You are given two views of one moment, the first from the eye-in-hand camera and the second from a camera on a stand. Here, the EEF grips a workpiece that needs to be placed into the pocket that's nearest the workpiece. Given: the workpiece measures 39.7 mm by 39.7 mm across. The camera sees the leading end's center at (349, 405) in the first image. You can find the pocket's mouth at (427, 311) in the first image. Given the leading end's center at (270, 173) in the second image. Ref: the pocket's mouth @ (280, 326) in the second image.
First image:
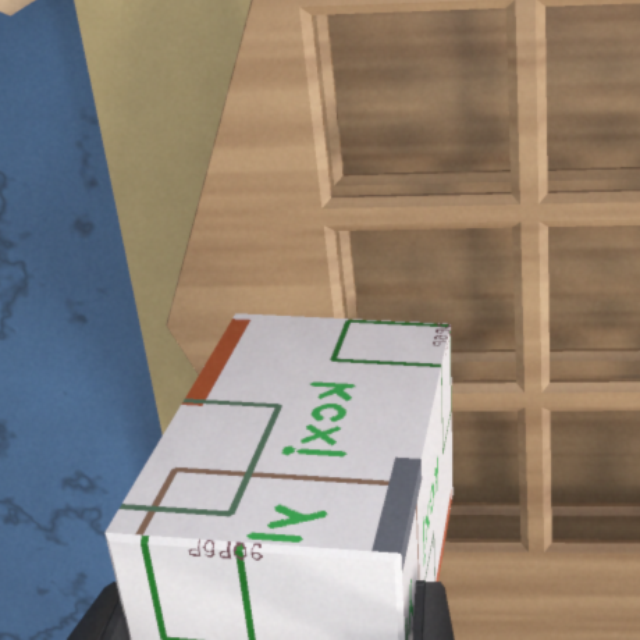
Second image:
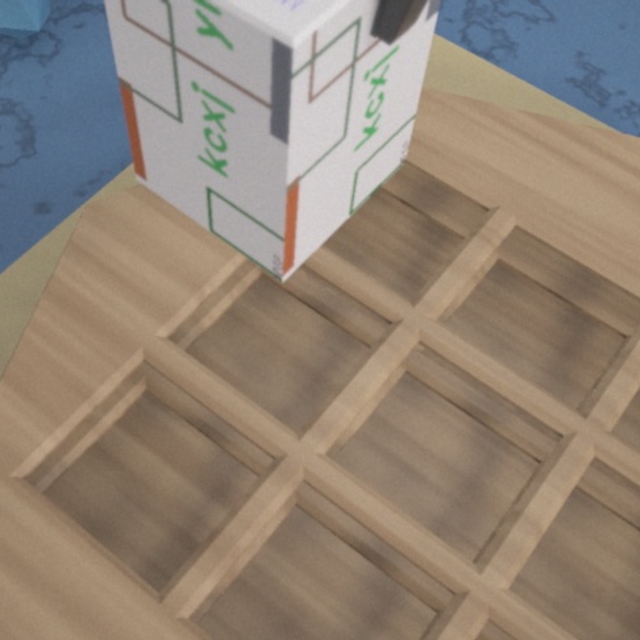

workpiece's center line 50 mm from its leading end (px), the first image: (280, 606)
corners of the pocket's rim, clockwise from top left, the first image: (333, 233), (512, 230), (516, 385), (350, 387)
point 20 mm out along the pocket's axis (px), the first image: (418, 354)
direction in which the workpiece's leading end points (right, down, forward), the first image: [0.10, -0.47, 0.88]
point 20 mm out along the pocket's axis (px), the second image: (288, 280)
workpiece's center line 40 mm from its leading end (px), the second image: (274, 15)
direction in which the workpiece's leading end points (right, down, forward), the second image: [0.04, 0.49, 0.87]
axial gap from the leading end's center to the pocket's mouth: 45.4 mm
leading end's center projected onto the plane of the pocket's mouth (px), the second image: (255, 295)
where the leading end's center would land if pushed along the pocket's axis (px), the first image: (382, 300)
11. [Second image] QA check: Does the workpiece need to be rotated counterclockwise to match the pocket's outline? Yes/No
Yes
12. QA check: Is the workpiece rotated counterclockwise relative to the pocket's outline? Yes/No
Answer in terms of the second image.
No
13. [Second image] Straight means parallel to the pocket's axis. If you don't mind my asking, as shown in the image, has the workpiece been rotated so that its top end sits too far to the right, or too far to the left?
Its top end sits 4° too far to the left.
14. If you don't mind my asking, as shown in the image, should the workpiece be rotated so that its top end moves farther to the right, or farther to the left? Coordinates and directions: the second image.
Its top end should move 4° farther to the right.
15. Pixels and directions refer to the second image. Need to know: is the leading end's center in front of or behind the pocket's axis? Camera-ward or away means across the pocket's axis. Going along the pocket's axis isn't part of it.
behind
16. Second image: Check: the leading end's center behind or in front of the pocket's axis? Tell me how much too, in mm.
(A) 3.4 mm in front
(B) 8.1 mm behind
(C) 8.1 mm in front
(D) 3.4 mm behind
B
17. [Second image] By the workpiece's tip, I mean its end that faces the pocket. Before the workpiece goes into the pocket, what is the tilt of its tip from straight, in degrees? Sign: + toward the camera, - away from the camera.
-2°
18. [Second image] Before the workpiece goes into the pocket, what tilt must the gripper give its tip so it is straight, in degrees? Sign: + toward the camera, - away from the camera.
+2°
